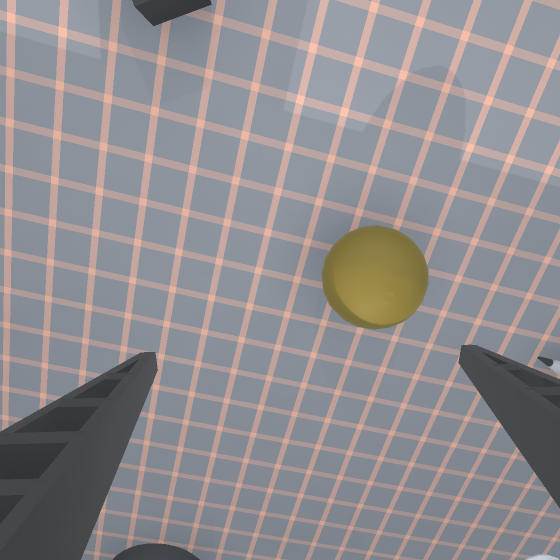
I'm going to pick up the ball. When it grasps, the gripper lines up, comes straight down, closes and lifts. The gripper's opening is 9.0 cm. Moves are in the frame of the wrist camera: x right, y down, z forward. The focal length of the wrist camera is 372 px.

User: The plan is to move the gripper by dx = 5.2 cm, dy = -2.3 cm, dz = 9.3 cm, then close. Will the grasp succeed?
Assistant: Yes
